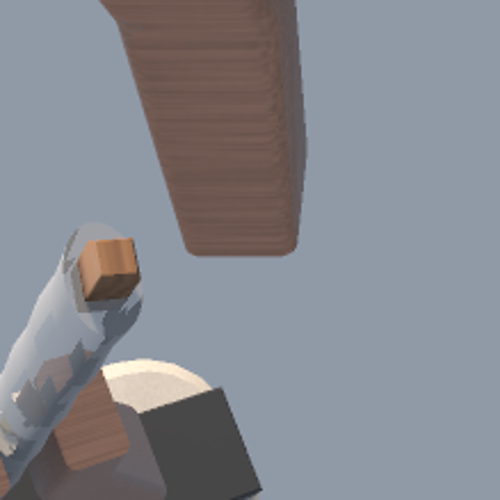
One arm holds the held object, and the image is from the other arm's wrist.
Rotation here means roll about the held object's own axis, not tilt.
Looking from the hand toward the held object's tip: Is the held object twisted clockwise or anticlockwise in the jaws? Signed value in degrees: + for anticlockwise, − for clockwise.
10
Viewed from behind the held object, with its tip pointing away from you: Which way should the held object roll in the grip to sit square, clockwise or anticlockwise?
Clockwise
